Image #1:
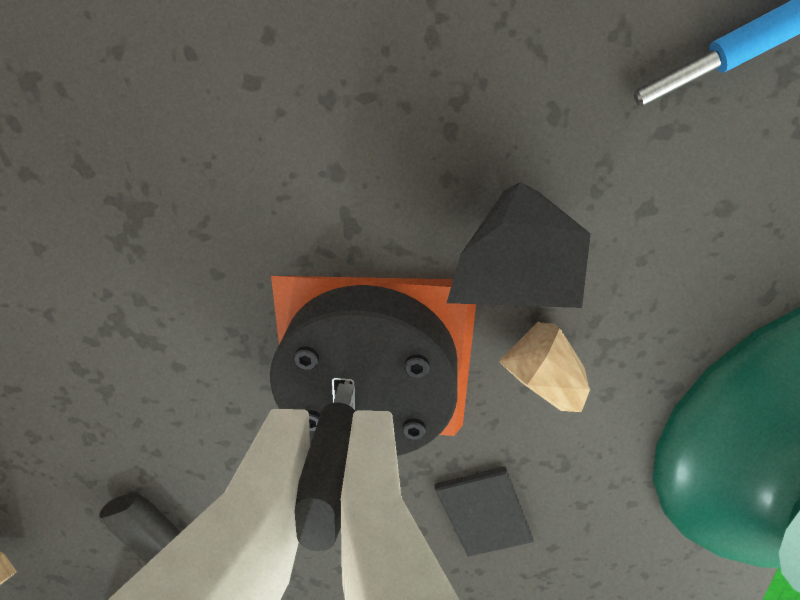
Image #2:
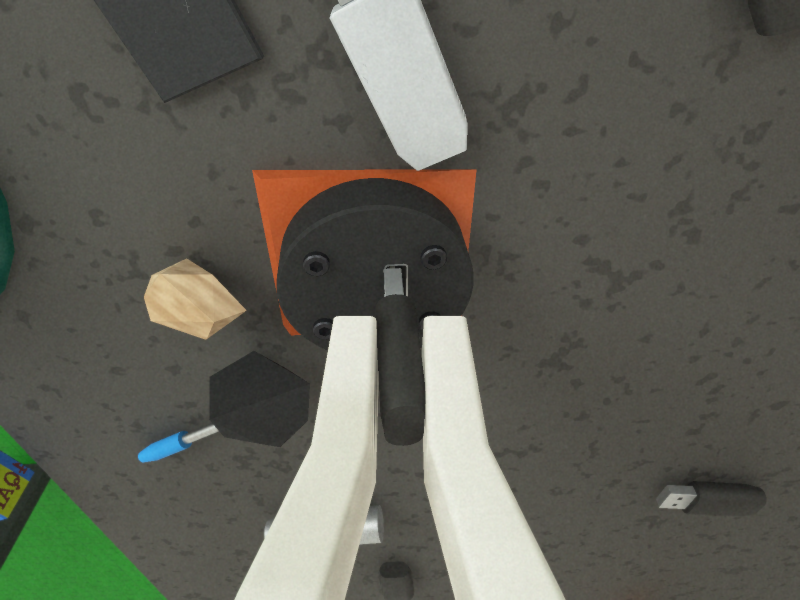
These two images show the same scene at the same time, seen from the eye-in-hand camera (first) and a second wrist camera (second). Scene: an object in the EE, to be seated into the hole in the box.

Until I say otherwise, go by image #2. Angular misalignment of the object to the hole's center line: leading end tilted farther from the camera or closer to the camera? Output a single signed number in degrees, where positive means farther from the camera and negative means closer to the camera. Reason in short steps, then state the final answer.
If it were straight, the object would be seen about 39° from end-on
It's seen about 44° from end-on
Its tail end leans 44 - 39 = 5° farther from the camera, so its leading end points closer to the camera
=> -5
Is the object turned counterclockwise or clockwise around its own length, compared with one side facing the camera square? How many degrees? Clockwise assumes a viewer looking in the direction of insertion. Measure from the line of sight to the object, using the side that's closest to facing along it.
clockwise, 3°
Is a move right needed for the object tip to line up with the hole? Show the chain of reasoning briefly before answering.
Leading end at (392, 284), hole at (396, 284)
Gap along the axis ≈ 0.7 mm
Pushed straight in, it lands at (392, 283)
Its miss has a component of 3.7 px left
Scale that way ≈ 3.79 px/mm
Offset = 3.7 / 3.79 = 1.0 mm
=> yes
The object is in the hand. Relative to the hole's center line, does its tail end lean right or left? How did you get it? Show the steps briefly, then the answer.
Leading end at (392, 284)
30 mm back along its center line: (400, 377)
If it were straight, that would be at (403, 370)
The difference has a component of 4.0 px left
At about 4.52 px/mm, that's 4.0 / 4.52 = 0.9 mm
Its tail end leans asin(0.9 / 30) = 2° that way, so its leading end points right
=> left
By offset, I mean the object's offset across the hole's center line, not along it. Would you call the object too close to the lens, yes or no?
Yes
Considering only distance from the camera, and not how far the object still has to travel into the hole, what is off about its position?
It is too close to the camera
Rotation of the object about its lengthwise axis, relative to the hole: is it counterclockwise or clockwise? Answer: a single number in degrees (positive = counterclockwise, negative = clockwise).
0
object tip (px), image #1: (347, 401)
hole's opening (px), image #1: (343, 397)
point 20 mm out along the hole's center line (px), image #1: (329, 451)
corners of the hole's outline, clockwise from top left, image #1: (333, 379), (352, 380), (353, 415), (335, 414)
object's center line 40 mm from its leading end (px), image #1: (317, 516)
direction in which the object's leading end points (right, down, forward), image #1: [0.07, -0.43, 0.90]
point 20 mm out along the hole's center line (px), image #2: (403, 338)
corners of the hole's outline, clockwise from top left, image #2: (386, 266), (406, 265), (406, 302), (387, 303)
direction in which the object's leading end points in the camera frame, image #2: [-0.07, -0.71, 0.70]
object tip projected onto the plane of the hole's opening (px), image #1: (347, 399)
